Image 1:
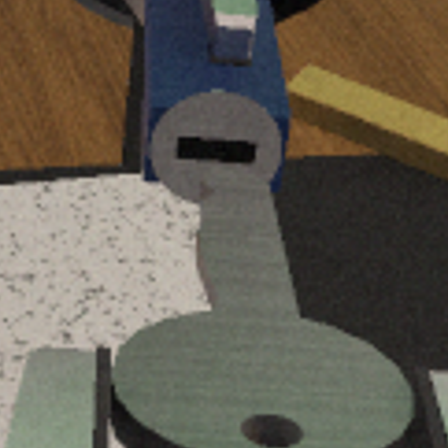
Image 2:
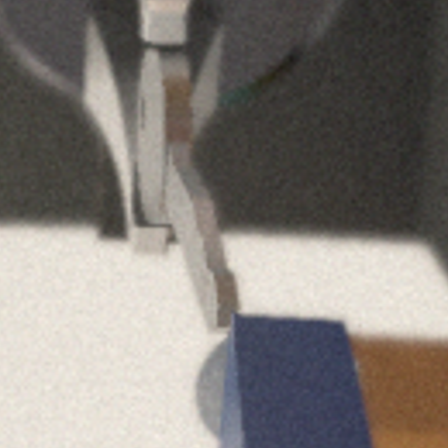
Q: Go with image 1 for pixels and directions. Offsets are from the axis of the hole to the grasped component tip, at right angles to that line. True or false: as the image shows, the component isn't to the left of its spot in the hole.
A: True
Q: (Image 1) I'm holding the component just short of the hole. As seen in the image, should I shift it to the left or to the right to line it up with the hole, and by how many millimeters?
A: To the left, 0.6 mm
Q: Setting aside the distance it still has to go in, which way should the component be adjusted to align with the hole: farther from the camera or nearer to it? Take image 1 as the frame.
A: Farther
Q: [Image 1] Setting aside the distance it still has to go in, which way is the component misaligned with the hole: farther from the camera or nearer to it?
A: Nearer
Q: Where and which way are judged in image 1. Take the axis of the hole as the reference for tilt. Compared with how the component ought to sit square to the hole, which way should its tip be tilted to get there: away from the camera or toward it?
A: Toward it
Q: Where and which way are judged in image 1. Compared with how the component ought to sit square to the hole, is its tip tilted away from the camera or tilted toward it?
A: Away from the camera
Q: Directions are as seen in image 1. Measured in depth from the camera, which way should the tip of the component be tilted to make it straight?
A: Toward the camera
